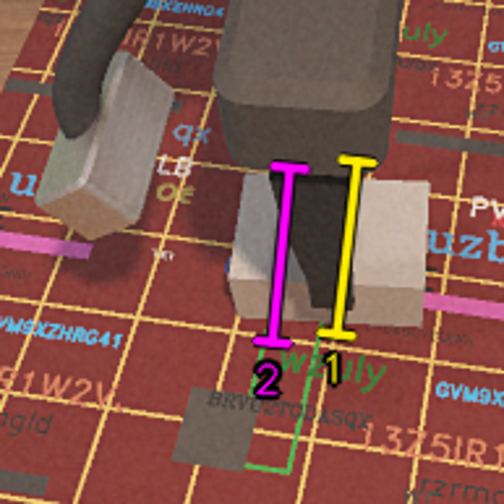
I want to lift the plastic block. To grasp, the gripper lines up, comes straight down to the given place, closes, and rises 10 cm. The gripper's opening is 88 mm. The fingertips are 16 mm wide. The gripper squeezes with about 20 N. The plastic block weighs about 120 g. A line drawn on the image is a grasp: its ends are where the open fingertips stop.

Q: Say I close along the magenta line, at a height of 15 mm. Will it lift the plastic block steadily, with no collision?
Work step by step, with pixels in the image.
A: Open fingertips: [272, 342] and [289, 167]
Way in: clear.
The fingers overlap it by 17 mm from their tips.
Width at the pads: 52 mm
Once gripped, the pads press on it head-on.
Weight: about 120 g
Center of mass: [333, 250], 22 mm horizontally from the middle of where it's gripped
The pads can hold that.
Answer: Yes
